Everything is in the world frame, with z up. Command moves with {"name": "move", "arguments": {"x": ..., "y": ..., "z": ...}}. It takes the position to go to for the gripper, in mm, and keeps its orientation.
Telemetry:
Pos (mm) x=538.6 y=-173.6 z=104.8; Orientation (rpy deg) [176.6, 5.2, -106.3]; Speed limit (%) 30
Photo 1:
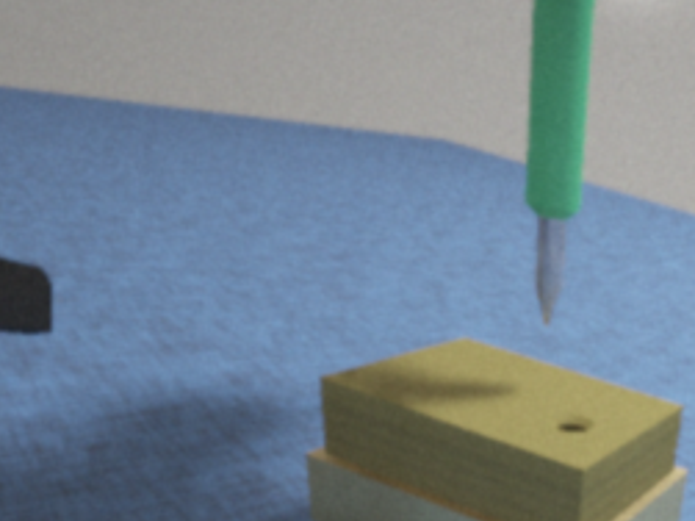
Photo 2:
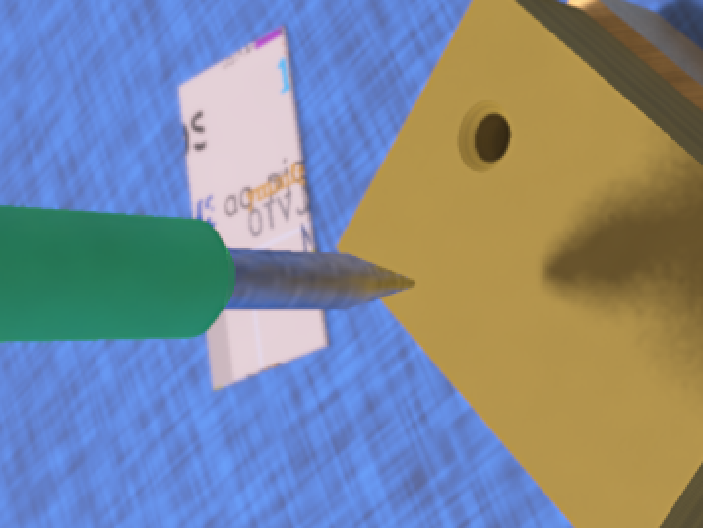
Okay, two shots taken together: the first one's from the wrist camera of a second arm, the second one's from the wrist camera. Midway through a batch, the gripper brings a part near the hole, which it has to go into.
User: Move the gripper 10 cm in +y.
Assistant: {"name": "move", "arguments": {"x": 538.6, "y": -73.6, "z": 104.8}}
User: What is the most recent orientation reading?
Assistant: [176.6, 5.2, -106.3]
